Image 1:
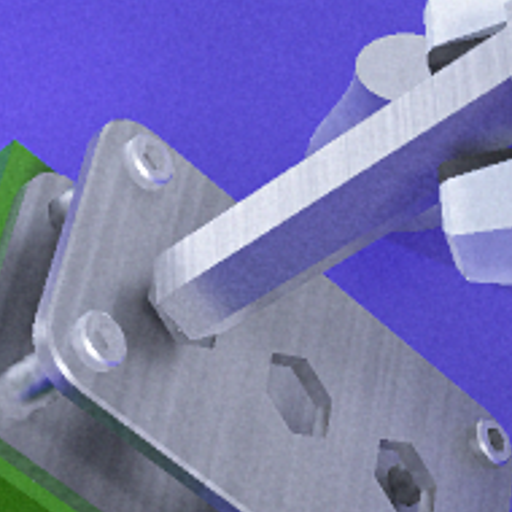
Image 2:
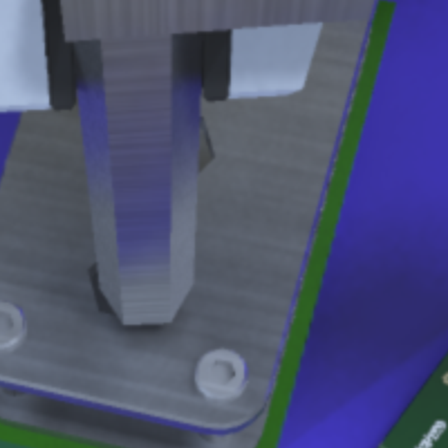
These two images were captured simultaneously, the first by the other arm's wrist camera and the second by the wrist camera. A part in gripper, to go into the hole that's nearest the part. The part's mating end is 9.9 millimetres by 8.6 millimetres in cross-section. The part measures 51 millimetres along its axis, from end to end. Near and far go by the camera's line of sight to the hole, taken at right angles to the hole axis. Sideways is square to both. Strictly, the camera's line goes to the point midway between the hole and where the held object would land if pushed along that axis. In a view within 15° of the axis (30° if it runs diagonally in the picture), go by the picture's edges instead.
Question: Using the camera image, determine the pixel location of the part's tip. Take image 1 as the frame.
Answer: (184, 298)

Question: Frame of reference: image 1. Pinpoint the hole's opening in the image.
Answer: (185, 304)

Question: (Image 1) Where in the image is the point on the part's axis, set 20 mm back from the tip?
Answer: (336, 203)

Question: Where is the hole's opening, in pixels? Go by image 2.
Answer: (132, 279)

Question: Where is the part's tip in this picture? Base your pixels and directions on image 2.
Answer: (146, 288)

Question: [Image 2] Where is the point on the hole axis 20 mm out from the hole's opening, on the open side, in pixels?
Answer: (125, 170)

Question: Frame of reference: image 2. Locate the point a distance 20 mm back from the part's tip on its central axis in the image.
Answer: (142, 178)

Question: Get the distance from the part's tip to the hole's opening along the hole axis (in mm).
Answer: 2

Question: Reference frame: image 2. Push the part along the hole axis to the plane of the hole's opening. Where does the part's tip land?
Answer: (146, 300)

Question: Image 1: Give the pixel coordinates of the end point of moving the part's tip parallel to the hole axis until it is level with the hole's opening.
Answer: (167, 309)

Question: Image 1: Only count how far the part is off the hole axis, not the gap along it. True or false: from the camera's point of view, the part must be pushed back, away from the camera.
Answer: True

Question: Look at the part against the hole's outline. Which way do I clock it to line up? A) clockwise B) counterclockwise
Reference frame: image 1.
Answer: A

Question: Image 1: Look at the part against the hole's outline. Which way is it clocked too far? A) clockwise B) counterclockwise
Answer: B

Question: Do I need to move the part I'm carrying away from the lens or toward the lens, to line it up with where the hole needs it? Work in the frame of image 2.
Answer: I need to move it away from the lens.

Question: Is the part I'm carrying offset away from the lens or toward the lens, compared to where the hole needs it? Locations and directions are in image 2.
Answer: It's offset toward the lens.
